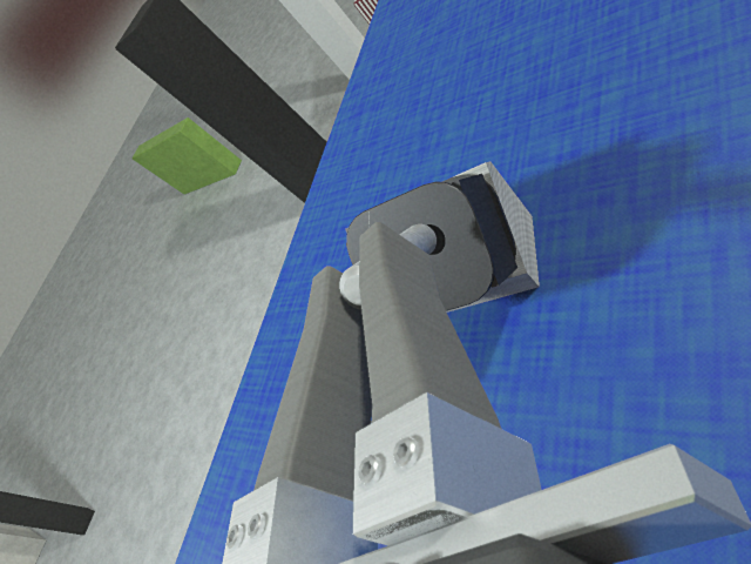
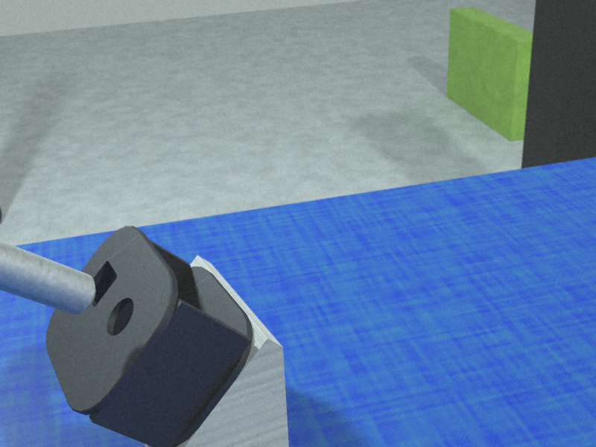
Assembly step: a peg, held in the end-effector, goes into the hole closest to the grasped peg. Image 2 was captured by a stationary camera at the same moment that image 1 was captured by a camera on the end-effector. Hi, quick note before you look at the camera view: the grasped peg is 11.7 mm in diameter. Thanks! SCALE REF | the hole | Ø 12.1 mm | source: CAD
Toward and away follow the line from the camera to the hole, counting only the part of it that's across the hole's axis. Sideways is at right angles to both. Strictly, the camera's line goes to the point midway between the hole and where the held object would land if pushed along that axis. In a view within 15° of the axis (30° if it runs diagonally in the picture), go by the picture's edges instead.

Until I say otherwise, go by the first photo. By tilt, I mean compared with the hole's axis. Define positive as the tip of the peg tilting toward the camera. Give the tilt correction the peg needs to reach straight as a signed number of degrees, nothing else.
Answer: 8.9
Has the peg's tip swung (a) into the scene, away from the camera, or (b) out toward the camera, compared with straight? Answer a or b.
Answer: a
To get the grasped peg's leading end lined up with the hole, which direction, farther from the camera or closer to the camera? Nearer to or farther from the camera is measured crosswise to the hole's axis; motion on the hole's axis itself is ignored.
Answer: farther
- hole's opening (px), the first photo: (430, 239)
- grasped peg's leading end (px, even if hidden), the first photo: (421, 239)
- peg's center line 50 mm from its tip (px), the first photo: (375, 275)
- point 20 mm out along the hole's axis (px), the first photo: (408, 251)
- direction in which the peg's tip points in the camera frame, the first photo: [0.33, -0.27, 0.90]
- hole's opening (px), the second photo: (120, 316)
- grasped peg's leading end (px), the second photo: (86, 296)
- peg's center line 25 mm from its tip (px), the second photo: (9, 268)
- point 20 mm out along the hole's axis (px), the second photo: (64, 288)
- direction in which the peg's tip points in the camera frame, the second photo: [0.62, 0.35, 0.71]
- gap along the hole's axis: 15 mm
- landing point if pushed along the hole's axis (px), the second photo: (128, 317)
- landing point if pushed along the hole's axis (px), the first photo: (437, 231)
